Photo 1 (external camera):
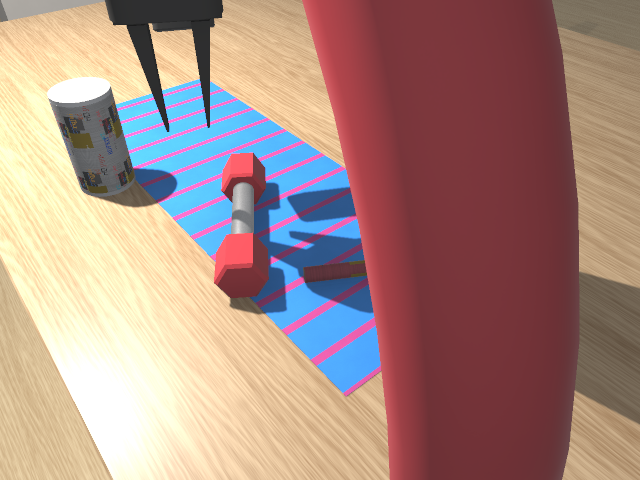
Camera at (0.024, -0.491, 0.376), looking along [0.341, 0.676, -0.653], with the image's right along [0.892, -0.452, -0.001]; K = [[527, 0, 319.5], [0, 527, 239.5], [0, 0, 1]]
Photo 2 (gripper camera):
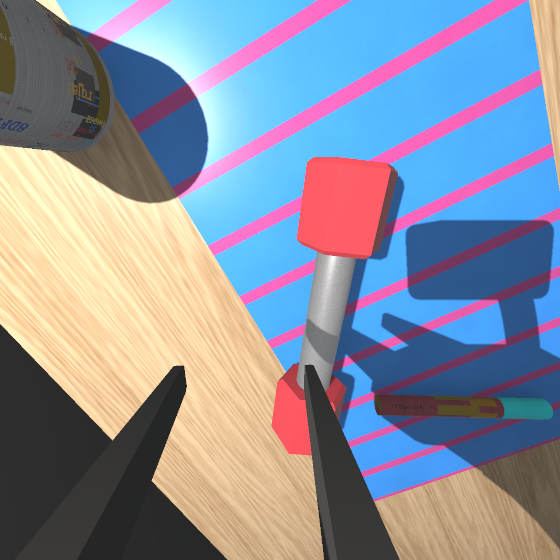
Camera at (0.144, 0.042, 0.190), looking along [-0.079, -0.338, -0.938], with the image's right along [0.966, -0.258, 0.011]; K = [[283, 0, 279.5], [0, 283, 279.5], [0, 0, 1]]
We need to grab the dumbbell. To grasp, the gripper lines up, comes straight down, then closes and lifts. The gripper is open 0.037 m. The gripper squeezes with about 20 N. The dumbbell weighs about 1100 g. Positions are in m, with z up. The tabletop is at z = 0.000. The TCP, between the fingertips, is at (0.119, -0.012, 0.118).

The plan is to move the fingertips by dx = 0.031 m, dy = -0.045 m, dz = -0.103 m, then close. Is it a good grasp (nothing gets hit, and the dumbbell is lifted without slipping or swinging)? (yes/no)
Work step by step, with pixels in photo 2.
Open fingertips: (296, 318) and (349, 318)
Their height above the table: 0.014 m
Way in: clear.
The fingers overlap it by 0.020 m from their tips.
Width at the pads: 0.024 m
Once gripped, the pads press on it about 5° from head-on.
Weight: about 1100 g
Center of mass: (324, 321), 0.002 m horizontally from the middle of where it's gripped
The pads can hold that.
Answer: yes
